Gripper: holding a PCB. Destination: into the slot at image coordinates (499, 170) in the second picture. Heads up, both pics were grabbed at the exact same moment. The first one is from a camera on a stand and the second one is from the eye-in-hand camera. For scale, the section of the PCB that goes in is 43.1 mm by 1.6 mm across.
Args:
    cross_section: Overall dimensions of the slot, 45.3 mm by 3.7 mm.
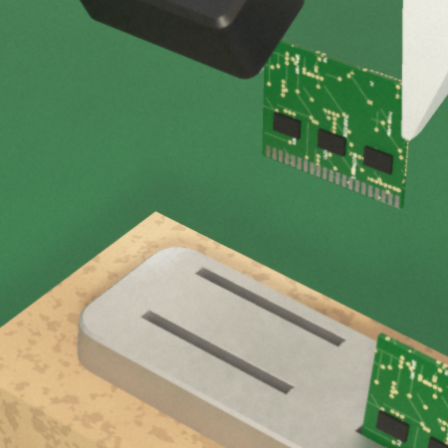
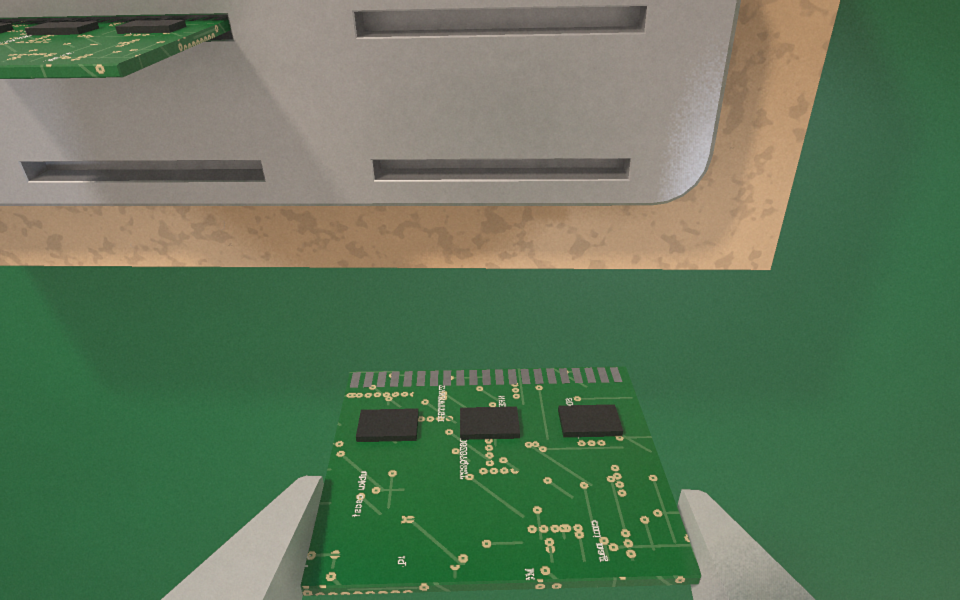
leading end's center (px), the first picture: (331, 181)
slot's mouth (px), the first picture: (269, 305)
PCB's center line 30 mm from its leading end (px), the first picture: (336, 81)
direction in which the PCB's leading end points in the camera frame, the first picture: [0.04, 0.84, 0.54]
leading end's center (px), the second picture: (488, 372)
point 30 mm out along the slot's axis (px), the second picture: (493, 250)
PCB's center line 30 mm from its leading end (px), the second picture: (499, 535)
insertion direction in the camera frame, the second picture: [0.06, -0.54, 0.84]
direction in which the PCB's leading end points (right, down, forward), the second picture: [-0.03, -0.54, 0.84]
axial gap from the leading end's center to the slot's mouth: 28.8 mm
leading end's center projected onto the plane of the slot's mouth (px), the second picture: (495, 278)
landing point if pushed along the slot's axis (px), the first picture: (318, 267)
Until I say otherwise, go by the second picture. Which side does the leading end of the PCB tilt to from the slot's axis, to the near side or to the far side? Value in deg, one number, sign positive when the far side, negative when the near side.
+0.5
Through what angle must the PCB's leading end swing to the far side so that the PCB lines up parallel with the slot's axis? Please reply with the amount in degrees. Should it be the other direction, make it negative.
-0.5
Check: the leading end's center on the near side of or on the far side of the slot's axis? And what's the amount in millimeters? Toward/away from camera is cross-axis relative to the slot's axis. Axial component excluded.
far side, 22.3 mm
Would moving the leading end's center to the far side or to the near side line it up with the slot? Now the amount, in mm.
near side, 22.3 mm
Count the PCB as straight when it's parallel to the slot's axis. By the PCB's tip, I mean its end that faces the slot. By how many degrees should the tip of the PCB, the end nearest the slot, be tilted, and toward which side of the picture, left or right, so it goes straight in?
5.0° to the right
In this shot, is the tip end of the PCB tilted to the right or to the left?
It's tilted to the left.
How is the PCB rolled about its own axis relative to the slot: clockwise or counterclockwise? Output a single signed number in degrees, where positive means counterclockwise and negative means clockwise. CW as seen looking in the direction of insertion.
-1.5
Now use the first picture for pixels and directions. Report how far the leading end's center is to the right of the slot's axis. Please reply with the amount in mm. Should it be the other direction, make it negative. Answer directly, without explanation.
+11.7
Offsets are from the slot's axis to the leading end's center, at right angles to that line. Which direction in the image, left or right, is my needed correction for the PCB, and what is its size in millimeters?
Left, 11.7 mm
